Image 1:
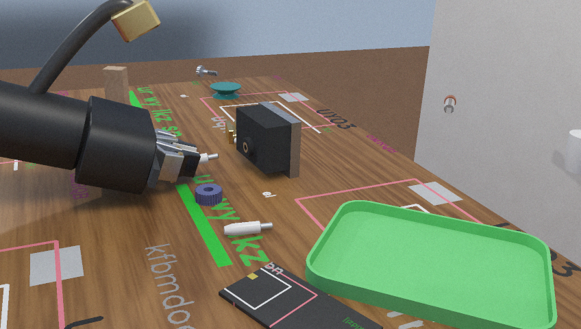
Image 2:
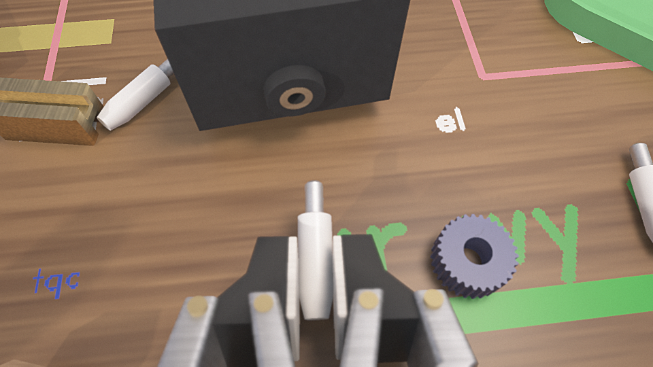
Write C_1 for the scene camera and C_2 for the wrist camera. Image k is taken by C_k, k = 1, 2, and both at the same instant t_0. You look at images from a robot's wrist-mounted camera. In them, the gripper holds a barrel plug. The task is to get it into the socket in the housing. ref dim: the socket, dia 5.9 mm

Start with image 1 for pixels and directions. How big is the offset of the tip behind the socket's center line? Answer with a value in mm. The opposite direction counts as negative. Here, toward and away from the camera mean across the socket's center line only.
1.7
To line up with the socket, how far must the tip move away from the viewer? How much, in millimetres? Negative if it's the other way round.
-1.7
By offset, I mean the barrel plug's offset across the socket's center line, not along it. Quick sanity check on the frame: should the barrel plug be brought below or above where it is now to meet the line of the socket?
Above
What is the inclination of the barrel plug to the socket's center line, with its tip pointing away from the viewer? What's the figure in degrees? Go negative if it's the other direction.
-12
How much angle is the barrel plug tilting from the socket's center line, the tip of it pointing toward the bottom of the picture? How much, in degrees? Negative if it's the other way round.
-1
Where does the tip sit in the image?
x=218, y=155
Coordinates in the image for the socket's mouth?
x=245, y=147
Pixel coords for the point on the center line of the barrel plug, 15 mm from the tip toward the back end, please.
x=203, y=158
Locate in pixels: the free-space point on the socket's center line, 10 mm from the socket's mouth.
x=236, y=148
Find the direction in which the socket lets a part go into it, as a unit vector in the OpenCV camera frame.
[0.87, -0.16, 0.46]
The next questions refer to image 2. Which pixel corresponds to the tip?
x=313, y=182
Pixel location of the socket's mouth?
x=296, y=98
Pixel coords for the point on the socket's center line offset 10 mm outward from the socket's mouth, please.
x=301, y=123
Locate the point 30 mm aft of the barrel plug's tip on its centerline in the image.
x=315, y=282
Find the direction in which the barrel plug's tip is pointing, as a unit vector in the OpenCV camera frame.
[-0.03, -0.93, 0.36]
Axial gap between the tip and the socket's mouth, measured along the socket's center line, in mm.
29.2 mm
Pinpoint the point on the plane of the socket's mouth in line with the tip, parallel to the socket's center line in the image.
x=296, y=106
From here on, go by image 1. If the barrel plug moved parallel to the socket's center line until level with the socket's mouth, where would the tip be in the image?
x=245, y=151
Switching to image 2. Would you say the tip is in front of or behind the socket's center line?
behind
